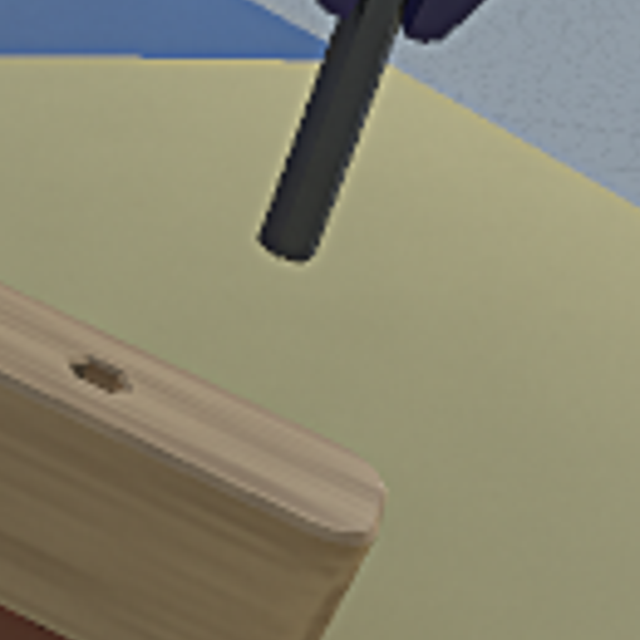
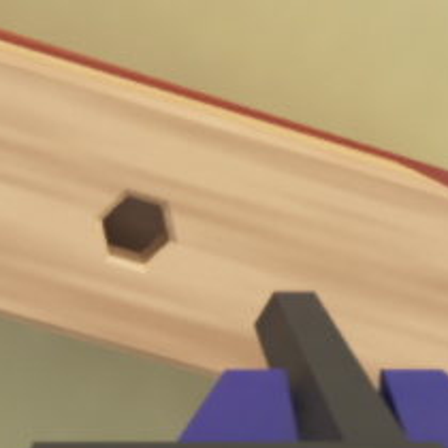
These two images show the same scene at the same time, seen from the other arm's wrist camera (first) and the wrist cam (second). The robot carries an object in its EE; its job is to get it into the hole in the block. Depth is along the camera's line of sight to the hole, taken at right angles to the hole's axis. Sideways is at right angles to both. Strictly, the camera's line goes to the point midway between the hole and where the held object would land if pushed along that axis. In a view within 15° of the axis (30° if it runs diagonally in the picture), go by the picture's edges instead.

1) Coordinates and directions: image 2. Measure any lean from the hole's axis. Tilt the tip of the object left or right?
Left
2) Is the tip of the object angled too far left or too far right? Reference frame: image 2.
Too far right
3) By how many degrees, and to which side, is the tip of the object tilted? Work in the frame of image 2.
3° to the right
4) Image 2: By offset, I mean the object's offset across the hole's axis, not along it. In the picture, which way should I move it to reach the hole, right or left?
left
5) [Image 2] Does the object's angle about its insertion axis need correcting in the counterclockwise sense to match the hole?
No.
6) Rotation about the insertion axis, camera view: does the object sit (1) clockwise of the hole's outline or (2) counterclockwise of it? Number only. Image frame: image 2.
2
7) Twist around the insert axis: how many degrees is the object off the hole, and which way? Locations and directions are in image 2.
17°, counterclockwise
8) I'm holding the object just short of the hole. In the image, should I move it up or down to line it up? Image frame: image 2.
up
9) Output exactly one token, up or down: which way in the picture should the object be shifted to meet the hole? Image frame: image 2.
up
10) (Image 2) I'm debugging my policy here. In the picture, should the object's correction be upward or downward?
Upward
